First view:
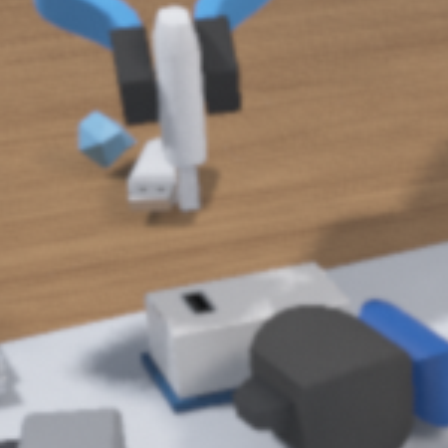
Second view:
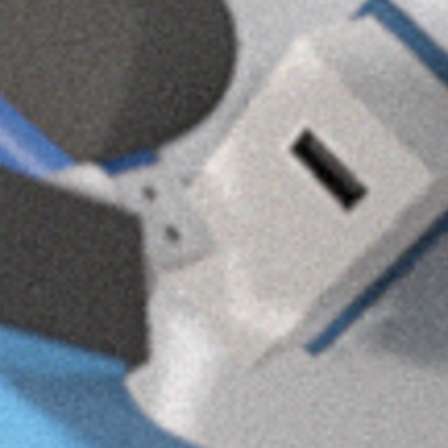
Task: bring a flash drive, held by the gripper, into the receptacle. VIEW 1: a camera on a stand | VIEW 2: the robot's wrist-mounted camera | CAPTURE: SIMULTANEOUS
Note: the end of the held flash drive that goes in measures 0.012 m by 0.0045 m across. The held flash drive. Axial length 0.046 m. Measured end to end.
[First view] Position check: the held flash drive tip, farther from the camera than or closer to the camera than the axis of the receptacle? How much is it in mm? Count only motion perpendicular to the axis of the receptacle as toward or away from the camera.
closer, 2 mm
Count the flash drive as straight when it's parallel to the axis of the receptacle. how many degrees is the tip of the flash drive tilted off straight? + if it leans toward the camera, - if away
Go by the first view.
-2°
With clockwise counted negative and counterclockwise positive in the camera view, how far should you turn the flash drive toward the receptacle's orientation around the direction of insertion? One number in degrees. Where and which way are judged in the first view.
+11°
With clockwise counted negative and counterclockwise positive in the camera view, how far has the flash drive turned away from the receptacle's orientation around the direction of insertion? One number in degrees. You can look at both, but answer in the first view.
-11°
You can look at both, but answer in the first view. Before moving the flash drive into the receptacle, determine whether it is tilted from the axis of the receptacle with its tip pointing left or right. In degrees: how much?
left, 1°
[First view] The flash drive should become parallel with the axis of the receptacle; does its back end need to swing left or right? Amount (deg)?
left, 1°
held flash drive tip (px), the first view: (188, 199)
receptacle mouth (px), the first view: (198, 303)
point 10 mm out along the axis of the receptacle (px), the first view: (194, 266)
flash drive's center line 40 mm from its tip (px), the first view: (175, 41)
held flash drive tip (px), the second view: (183, 212)
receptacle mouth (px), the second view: (327, 169)
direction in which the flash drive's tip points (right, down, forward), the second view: [0.78, -0.26, 0.56]
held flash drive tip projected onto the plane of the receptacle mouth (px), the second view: (321, 160)
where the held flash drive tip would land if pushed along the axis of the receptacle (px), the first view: (198, 305)
